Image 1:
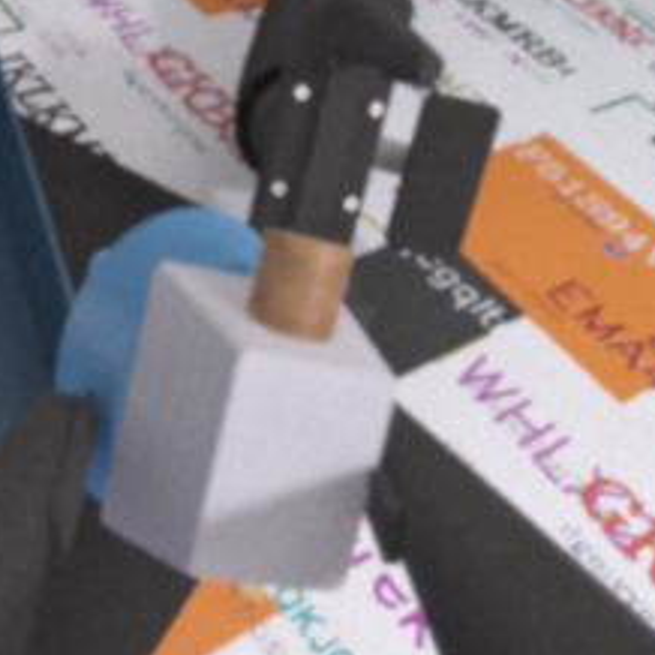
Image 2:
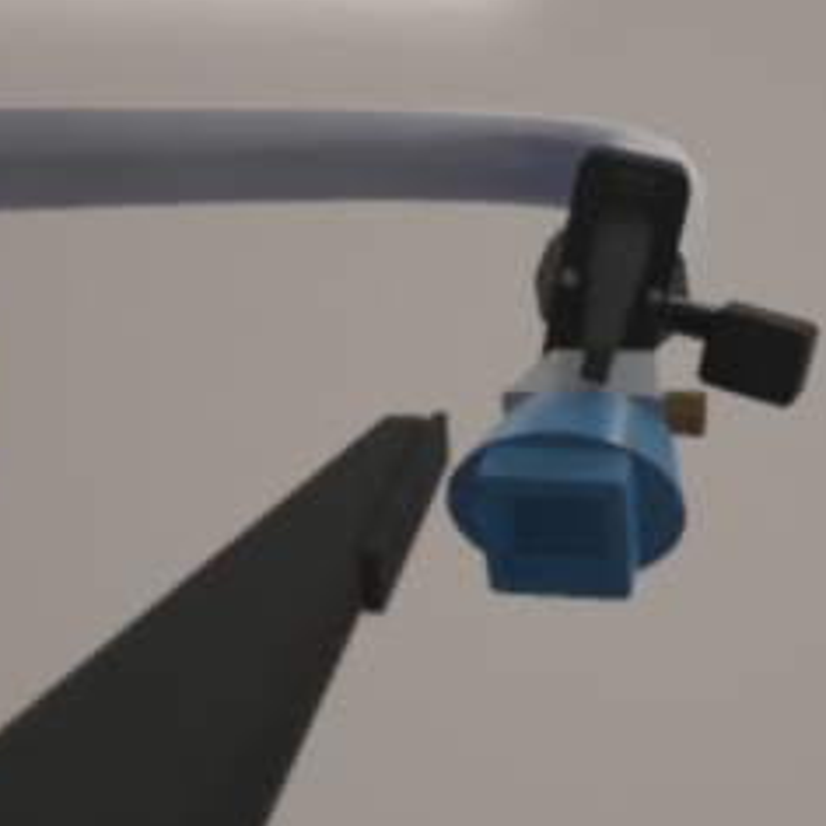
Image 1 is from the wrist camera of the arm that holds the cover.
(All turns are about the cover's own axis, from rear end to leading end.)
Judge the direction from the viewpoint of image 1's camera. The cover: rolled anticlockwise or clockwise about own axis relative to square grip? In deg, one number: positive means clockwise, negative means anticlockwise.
13
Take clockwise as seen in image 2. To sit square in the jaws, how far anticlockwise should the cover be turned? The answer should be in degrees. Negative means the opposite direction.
-13
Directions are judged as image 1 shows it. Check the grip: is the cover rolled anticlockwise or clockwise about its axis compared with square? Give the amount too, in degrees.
13 degrees clockwise
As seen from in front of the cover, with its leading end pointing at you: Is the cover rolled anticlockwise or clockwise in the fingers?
anticlockwise
